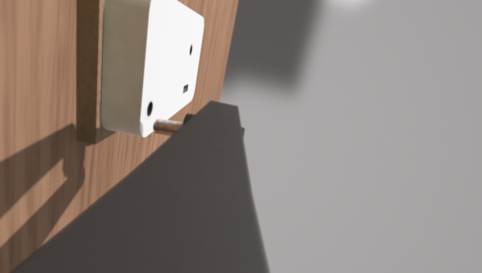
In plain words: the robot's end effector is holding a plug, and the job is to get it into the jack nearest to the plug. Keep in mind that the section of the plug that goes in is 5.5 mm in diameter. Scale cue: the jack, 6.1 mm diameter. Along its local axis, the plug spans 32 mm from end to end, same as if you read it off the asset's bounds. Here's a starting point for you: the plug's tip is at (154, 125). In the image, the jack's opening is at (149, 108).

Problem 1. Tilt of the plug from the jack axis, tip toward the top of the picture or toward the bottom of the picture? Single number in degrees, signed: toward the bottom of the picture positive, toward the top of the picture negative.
3
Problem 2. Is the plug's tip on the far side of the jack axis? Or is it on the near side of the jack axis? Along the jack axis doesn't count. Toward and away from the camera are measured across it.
near side
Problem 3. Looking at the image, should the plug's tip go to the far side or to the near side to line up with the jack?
far side
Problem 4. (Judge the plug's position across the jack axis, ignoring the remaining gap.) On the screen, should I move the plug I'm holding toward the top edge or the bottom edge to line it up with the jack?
top
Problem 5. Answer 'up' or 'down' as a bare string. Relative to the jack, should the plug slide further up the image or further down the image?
up
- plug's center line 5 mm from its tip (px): (168, 127)
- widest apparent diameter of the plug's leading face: 11 px
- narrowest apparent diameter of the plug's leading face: 3 px
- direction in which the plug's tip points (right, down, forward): [-0.99, -0.15, -0.02]
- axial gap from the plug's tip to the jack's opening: 0.0060 m
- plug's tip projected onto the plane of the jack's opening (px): (138, 122)
